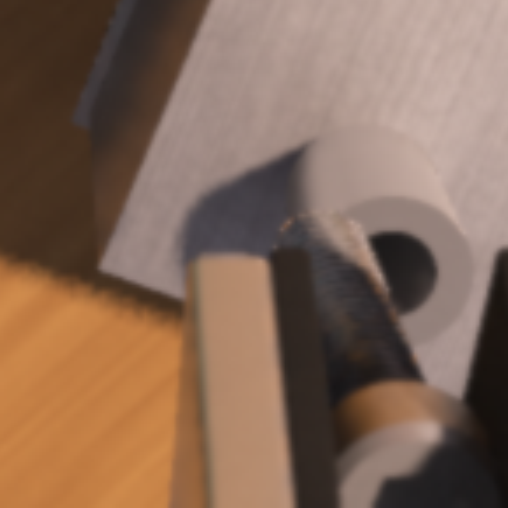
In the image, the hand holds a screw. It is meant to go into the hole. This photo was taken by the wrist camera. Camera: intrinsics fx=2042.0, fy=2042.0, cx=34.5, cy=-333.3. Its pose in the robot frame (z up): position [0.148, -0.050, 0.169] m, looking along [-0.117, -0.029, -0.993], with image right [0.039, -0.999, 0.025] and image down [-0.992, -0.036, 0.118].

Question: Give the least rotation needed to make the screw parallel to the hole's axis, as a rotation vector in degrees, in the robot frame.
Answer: [-2, -1, 0]
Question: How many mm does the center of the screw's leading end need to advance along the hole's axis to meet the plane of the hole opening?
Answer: 9 mm
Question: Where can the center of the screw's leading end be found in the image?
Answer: (319,252)
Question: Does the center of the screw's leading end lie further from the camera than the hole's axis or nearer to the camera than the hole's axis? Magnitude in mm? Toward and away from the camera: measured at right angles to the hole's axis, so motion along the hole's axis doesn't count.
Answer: nearer, 8 mm
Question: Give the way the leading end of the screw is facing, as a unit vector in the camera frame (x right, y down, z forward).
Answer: [-0.03, -0.17, 0.98]
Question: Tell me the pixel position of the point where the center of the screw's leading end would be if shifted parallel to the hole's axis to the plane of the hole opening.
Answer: (300,186)
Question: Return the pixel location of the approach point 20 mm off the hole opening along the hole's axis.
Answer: (451,442)
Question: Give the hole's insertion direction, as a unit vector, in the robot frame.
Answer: [0.07, -0.02, -1.00]
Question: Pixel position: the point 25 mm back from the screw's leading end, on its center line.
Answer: (404,484)
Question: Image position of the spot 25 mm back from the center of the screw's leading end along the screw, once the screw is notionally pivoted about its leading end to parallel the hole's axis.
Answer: (389,488)
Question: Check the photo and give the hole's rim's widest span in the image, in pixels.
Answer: 94 px
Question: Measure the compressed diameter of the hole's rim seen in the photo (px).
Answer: 86 px
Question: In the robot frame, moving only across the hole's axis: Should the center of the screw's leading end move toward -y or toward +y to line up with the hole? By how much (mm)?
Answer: -y, 6 mm
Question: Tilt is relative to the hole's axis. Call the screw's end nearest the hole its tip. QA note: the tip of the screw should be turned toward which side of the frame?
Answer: Right
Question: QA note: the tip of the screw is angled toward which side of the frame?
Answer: Left
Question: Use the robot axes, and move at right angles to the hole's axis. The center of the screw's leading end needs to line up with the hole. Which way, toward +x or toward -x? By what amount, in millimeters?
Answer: -x, 6 mm
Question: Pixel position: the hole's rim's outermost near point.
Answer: (377,232)
